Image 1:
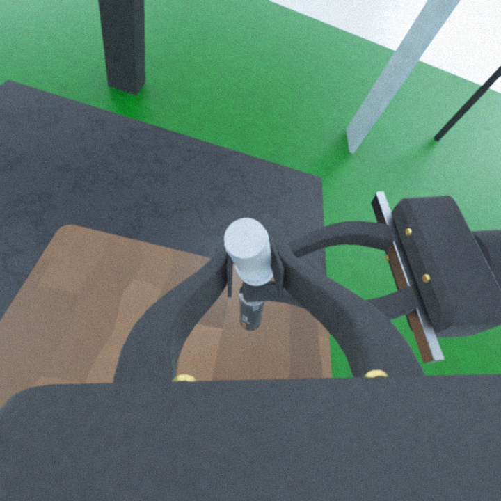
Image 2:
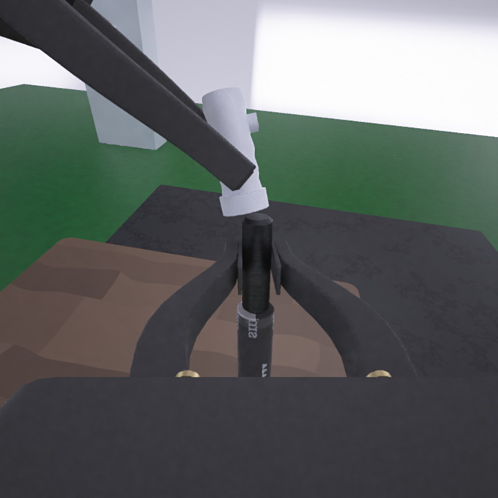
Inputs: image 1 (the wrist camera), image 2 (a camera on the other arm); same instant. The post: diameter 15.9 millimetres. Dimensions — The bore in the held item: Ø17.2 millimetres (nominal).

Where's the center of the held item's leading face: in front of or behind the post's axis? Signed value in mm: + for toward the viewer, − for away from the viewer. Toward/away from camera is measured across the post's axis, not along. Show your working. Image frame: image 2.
Image 2: leading end at (246,210), post at (257,216)
Image 1: leading end at (256,266), post at (256,260)
Let g be the gap along the axis, d the offset away from image 2's camera, and s the offset to the right in image 2
s ≈ -5.9 mm
In image 2 it looks 2.9 mm out along the axis: 0.95 g + 0.3 d + 0.01 s = 2.9
In image 1 it looks 0.5 mm across the axis (right is positive): -0.99 d - 0.12 s = 0.5
Solving: g = 3.0 mm, d = 0.2 mm
Final answer: -0.2
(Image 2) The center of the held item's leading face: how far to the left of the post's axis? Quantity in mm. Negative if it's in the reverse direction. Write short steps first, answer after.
Leading end at (246,210), post at (257,216)
Gap along the axis ≈ 3.0 mm
Pushed straight on, it lands at (246,216)
Its miss has a component of 11.4 px to the left
Scale that way ≈ 1.95 px/mm
Offset = 11.4 / 1.95 = 5.8 mm
Final answer: +5.8
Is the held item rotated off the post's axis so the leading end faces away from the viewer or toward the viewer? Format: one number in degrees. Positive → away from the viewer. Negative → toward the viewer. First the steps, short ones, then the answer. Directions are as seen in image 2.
If it were straight, the held item would be seen about 74° from end-on
It's seen about 82° from end-on
Its back end leans 82 - 74 = 8° away from the viewer, so its leading end points toward the viewer
Final answer: -8
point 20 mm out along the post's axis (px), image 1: (257,245)
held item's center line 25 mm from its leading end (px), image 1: (252,256)
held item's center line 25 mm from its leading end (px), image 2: (235,160)
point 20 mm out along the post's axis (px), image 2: (258,176)
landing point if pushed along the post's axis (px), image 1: (256,269)
